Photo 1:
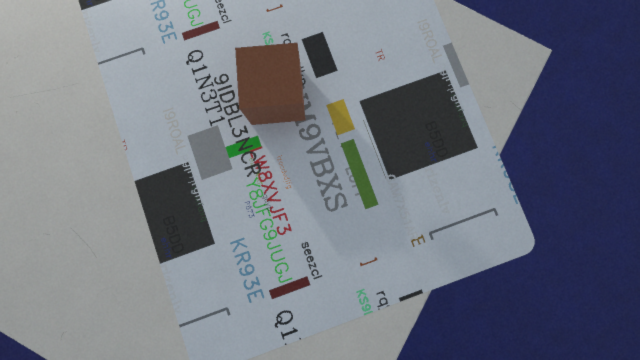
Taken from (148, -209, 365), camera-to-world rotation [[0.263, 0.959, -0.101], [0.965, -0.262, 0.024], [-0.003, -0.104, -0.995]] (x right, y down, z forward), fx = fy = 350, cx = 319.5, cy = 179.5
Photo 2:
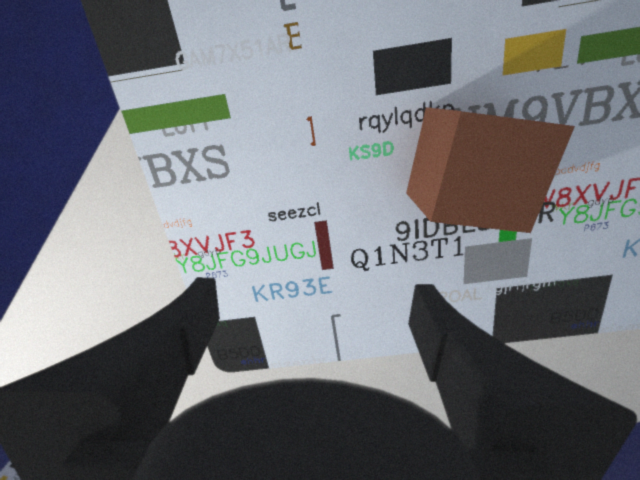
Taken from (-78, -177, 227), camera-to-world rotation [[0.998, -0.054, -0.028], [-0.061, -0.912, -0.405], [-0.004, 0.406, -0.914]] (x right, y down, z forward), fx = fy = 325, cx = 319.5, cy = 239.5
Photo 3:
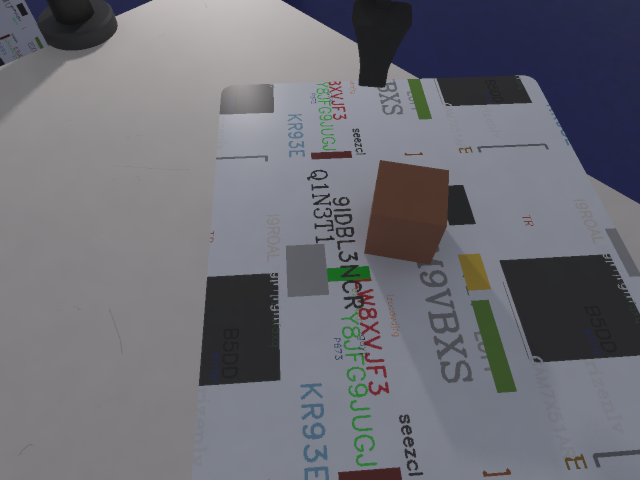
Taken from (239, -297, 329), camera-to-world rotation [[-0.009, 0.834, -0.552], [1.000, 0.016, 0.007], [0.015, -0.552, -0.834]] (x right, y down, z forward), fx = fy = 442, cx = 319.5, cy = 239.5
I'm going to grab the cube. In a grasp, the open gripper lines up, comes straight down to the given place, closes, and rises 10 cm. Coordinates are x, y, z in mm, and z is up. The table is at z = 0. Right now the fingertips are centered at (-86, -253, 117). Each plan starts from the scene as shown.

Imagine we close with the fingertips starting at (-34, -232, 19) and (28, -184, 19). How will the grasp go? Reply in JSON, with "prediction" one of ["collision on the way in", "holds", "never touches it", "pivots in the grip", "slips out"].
{"prediction": "slips out"}

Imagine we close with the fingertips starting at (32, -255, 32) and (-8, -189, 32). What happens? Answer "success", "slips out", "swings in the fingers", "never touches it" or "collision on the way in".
collision on the way in

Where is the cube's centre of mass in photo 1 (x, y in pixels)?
(272, 86)

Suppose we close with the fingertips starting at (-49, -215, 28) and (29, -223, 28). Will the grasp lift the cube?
No

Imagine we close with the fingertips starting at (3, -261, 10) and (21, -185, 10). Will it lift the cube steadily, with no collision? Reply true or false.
true

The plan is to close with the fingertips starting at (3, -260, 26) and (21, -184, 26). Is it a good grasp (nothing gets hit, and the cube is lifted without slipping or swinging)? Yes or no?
Yes

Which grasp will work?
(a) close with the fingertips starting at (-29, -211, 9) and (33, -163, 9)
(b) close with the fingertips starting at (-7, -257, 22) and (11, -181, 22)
(b)

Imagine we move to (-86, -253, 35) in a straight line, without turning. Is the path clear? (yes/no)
yes

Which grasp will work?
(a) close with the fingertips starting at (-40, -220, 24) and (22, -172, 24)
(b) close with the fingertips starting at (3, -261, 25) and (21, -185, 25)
(b)

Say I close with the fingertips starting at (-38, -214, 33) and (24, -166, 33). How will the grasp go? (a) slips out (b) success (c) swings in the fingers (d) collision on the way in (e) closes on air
a
